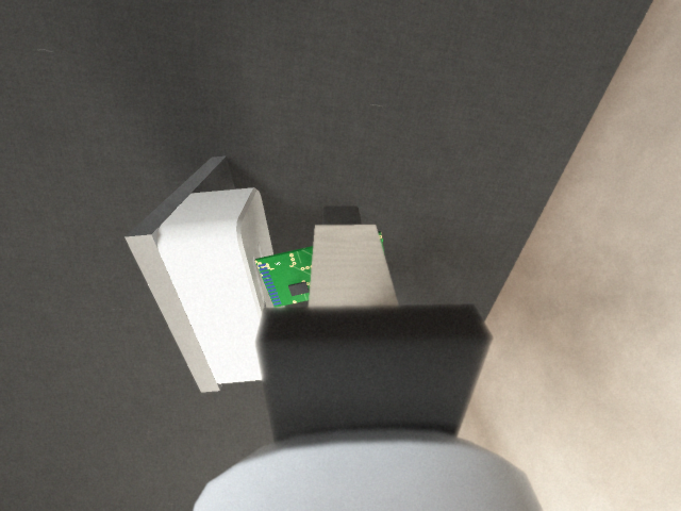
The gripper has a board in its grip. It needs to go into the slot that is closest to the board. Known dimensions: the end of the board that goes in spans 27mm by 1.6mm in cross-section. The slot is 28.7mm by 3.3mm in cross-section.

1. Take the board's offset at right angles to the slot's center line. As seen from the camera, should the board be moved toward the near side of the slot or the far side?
far
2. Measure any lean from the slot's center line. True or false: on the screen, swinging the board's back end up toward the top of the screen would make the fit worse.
True
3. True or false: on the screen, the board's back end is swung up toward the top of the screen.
True
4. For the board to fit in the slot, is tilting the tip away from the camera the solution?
No
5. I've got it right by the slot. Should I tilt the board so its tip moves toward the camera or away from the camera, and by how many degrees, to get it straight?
Tip toward the camera, 2.5°
